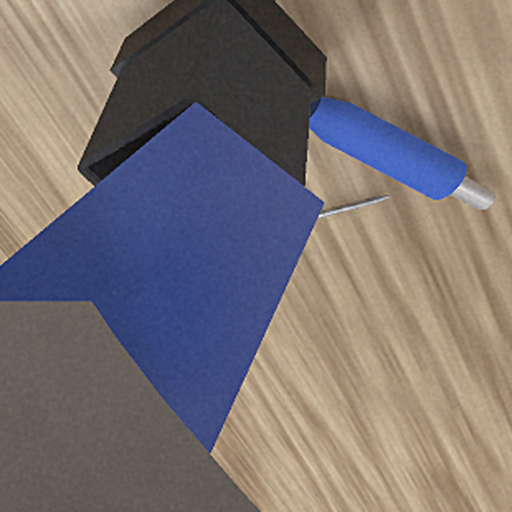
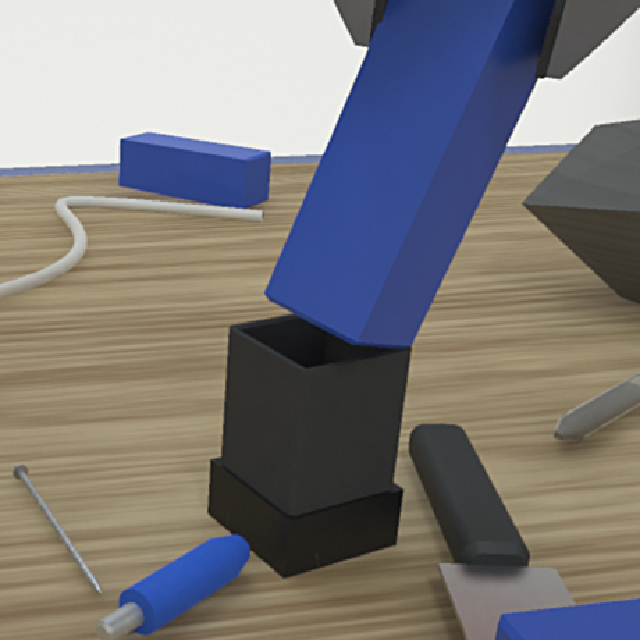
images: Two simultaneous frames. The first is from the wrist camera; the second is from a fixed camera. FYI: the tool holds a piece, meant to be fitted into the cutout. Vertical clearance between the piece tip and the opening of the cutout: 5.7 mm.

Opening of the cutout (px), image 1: (182, 186)
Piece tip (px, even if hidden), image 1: (212, 196)
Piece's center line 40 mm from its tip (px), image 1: (118, 314)
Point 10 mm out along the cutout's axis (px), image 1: (173, 222)
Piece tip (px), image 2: (336, 324)
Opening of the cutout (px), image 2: (318, 337)
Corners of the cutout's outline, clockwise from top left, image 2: (237, 327), (329, 310), (403, 347), (306, 367)
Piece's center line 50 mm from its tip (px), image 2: (432, 111)
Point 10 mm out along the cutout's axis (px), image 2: (322, 296)
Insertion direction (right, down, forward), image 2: [0.00, 0.90, 0.43]
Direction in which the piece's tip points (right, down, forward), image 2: [-0.34, 0.89, 0.31]
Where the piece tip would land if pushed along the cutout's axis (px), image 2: (333, 348)
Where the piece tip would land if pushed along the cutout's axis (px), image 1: (216, 176)
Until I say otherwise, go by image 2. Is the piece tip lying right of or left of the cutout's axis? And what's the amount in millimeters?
Right, 3.7 mm
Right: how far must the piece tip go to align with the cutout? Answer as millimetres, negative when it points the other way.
-3.7
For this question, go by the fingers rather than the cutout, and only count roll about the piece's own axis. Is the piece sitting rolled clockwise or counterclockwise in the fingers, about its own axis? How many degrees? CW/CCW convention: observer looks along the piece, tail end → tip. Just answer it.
Clockwise, 21°
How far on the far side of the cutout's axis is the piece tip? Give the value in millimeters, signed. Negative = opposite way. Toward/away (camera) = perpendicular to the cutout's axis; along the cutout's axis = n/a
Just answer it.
-6.2
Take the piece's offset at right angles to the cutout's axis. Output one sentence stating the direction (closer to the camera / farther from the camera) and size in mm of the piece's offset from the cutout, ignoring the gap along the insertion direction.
The piece is 6.2 mm closer to the camera.
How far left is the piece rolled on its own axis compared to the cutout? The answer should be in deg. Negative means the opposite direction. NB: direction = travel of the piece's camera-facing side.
-18
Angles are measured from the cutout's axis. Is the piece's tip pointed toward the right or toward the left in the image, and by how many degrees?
Toward the left, 18°
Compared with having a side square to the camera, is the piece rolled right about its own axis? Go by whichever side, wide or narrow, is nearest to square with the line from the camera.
No
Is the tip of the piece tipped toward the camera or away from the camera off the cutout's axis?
Toward
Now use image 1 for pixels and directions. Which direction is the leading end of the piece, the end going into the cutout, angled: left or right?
right
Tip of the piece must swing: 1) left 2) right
1
